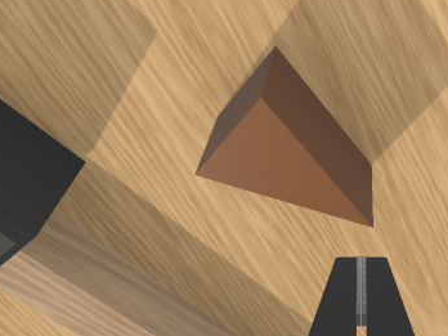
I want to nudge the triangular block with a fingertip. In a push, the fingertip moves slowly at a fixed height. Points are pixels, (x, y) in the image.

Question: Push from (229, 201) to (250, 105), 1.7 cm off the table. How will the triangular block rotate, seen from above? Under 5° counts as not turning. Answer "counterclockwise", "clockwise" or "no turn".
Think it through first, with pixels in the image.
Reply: In the image, it goes mostly up.
The center of mass is at (284, 138).
The push's line passes left of the center of mass.
Pushing up, left of the center of mass, turns it clockwise.
Answer: clockwise
